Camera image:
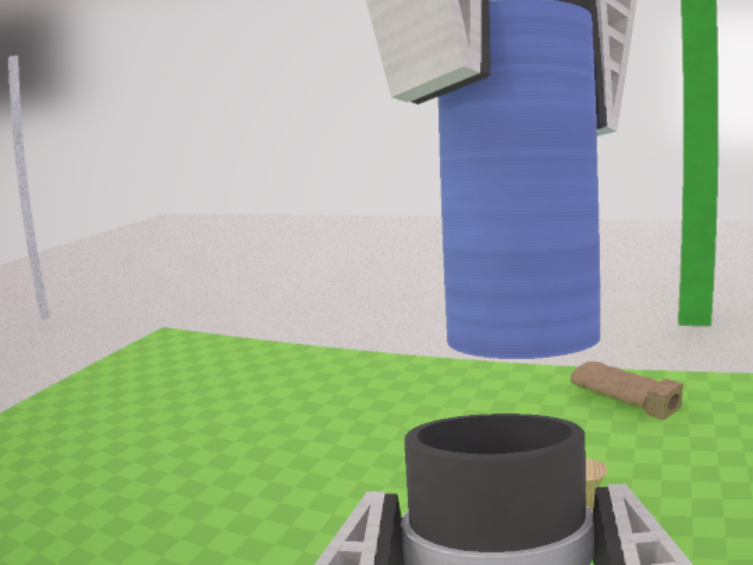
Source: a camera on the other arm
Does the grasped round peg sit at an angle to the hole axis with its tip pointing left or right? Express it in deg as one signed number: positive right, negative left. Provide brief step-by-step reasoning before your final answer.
Tip at (523, 338)
50 mm back along its center line: (514, 42)
If it were straight, that would be at (515, 53)
The difference has a component of 1.0 px left
At about 5.8 px/mm, that's 1.0 / 5.8 = 0.2 mm
Its rear end leans asin(0.2 / 50) = 0° that way
=> 0
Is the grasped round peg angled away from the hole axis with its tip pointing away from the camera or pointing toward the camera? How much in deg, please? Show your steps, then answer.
Tip at (523, 338)
50 mm back along its center line: (514, 42)
If it were straight, that would be at (515, 53)
The difference has a component of 12.9 px toward the camera
At about 1.94 px/mm, that's 12.9 / 1.94 = 6.6 mm
Its rear end leans asin(6.6 / 50) = 8° that way, so its tip points away from the camera
=> Away, 8 degrees
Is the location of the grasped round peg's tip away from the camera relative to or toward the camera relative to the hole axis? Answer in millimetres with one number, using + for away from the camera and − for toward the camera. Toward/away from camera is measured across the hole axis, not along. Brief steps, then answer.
Tip at (523, 338), hole at (494, 432)
Gap along the axis ≈ 17.0 mm
Pushed straight in, it lands at (526, 435)
Its miss has a component of 3.7 px toward the camera
Scale that way ≈ 1.41 px/mm
Offset = 3.7 / 1.41 = 2.6 mm
=> -2.6
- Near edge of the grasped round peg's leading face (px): (526, 359)
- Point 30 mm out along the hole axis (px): (489, 263)
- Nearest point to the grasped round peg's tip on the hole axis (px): (491, 338)
